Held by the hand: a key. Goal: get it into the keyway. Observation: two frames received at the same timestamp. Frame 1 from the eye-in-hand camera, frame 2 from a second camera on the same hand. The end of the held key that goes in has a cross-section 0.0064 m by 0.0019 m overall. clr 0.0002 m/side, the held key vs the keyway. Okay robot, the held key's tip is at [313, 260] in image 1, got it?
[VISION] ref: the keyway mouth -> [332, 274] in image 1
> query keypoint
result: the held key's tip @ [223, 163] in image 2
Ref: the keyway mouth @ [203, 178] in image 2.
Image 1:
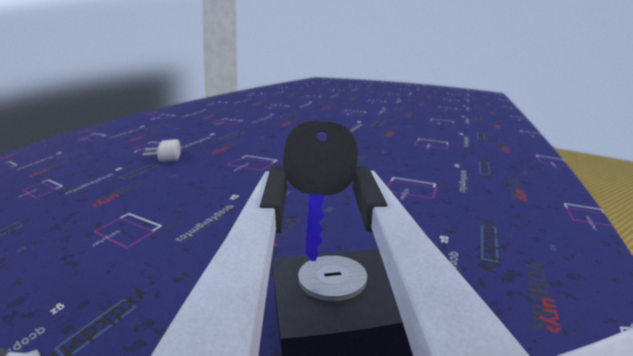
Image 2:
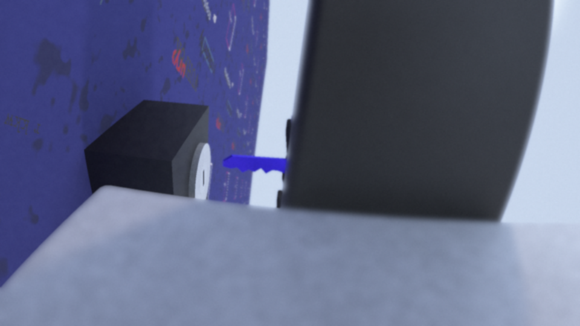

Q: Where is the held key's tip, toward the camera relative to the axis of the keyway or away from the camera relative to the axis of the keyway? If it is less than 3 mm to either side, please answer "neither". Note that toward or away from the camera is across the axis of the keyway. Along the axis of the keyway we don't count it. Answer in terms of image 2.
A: toward

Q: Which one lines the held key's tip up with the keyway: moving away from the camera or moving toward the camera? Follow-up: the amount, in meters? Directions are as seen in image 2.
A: away, 0.0041 m

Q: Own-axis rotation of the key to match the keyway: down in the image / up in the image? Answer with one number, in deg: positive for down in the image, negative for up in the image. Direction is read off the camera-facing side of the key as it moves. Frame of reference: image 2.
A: 8

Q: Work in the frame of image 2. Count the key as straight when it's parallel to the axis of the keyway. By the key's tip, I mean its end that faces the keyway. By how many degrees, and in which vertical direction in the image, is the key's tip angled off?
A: 4° down

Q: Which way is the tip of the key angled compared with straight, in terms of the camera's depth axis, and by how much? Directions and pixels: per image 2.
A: Toward the camera, 21°

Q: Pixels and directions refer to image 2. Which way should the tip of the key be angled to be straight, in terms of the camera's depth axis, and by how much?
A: Away from the camera, 21°
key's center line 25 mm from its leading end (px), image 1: [317, 194]
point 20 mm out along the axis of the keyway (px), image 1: [334, 230]
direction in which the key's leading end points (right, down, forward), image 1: [-0.07, 1.00, -0.02]
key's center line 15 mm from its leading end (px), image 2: [261, 165]
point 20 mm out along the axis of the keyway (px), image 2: [254, 184]
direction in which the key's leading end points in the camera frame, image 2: [-0.90, -0.06, -0.43]
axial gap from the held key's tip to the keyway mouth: 0.0075 m
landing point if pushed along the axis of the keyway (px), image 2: [203, 160]
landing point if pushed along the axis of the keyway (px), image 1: [313, 276]

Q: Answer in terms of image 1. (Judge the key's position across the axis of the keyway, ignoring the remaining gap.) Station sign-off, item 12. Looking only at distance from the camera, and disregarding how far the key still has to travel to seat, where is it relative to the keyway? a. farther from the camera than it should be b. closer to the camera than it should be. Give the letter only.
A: b
